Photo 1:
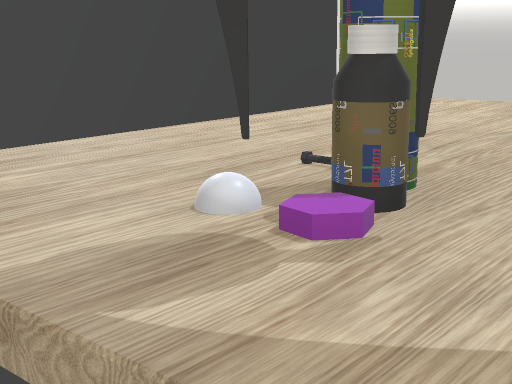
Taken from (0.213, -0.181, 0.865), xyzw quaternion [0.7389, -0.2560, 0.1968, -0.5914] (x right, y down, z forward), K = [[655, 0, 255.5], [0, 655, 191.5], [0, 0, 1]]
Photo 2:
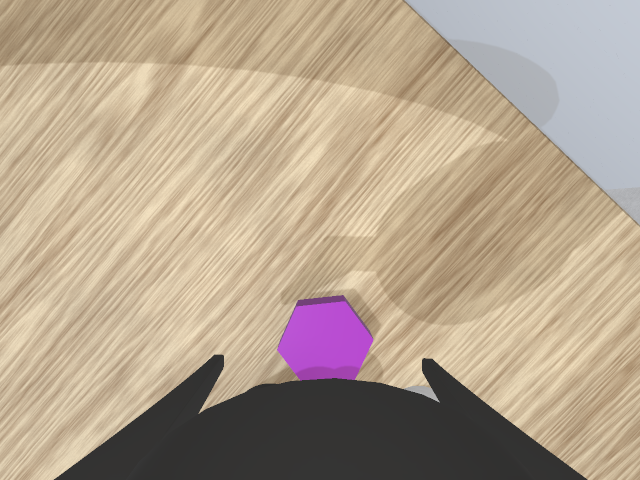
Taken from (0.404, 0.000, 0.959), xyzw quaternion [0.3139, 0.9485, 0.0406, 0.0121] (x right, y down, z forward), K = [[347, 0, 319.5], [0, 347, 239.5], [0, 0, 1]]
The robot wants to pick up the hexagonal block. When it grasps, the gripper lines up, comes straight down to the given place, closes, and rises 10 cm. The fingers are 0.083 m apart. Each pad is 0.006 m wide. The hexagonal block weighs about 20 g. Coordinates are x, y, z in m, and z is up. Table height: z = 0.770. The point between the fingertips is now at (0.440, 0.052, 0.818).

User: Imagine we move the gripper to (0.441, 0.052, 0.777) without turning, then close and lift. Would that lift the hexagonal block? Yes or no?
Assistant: Yes

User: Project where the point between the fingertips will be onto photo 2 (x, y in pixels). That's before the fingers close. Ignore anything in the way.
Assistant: (320, 330)

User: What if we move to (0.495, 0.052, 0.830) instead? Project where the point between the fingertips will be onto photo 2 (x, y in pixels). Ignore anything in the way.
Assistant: (210, 457)

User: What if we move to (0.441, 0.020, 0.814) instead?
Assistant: (275, 301)

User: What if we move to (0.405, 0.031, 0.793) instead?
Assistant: (355, 263)
